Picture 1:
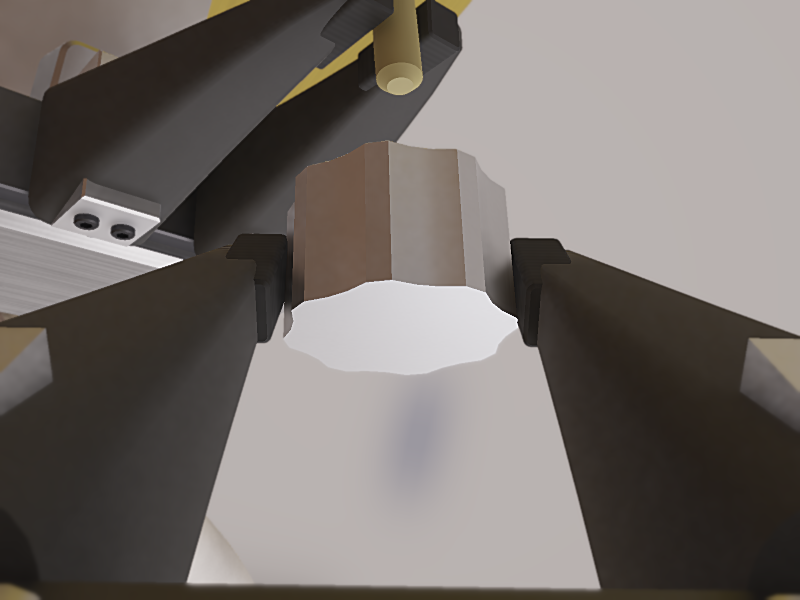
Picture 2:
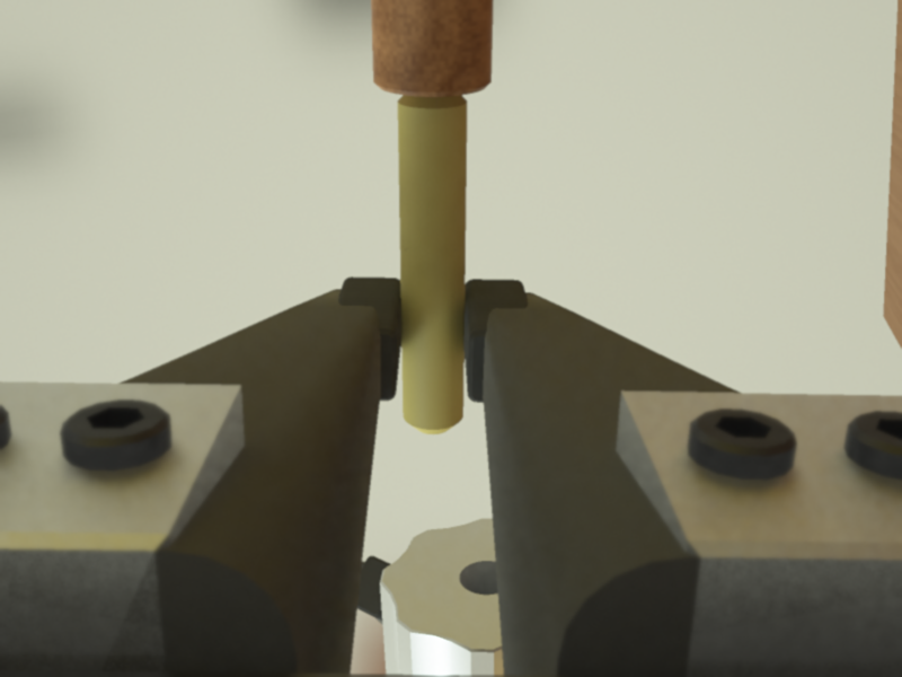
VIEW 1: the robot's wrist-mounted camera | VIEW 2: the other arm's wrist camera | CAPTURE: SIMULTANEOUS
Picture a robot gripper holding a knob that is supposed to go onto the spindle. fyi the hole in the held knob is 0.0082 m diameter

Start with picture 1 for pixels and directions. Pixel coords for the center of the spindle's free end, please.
(400, 86)
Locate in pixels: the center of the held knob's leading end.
(396, 204)
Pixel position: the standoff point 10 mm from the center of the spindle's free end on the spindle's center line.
(404, 134)
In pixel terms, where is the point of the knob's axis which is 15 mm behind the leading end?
(398, 297)
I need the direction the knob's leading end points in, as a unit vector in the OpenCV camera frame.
[-0.03, -0.90, 0.43]
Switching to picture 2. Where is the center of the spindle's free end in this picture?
(433, 425)
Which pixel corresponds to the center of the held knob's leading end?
(486, 577)
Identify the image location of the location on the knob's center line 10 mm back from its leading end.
(487, 631)
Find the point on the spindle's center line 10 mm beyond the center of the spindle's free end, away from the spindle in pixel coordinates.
(433, 489)
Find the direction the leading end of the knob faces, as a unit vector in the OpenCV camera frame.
[-0.03, -0.92, -0.40]
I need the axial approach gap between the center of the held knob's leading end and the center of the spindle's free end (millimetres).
29 mm
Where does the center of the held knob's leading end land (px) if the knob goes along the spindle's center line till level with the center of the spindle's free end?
(491, 407)
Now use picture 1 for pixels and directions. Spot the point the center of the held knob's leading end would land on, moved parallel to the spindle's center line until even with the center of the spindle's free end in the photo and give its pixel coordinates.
(383, 50)
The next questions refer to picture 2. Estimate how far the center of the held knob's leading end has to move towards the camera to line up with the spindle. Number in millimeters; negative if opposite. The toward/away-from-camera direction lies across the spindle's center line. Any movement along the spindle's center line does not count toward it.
5
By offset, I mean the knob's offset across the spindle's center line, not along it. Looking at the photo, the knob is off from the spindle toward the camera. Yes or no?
No
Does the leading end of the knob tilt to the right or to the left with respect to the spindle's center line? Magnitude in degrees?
left, 2°
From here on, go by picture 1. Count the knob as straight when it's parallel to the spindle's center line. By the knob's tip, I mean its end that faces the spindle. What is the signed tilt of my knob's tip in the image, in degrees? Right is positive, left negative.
3°
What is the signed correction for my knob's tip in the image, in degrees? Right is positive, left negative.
-3°
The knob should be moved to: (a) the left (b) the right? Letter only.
b
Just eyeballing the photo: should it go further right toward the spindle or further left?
It should go further right.
